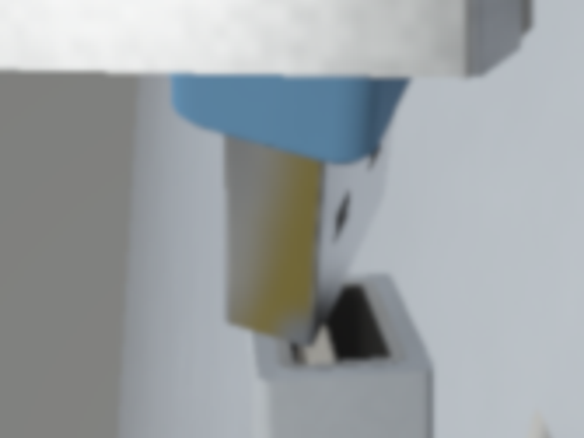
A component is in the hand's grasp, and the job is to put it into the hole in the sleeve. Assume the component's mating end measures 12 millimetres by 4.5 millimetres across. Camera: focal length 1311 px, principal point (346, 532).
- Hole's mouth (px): (331, 321)
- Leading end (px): (308, 257)
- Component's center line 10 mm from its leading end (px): (318, 89)
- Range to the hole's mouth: 7.0 cm
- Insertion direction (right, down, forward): [0.03, 0.88, 0.47]
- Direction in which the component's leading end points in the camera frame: [-0.07, 0.57, 0.82]
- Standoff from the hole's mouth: 3.8 mm
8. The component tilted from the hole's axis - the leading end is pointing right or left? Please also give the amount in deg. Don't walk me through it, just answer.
Left, 4°
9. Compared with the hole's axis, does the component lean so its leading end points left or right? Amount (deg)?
Left, 4°
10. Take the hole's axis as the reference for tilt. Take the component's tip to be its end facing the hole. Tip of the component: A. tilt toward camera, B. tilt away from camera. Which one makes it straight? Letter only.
A
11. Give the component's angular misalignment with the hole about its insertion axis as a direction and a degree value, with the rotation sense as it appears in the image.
clockwise 24 deg
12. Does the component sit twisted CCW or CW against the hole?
It sits twisted 24° CW.
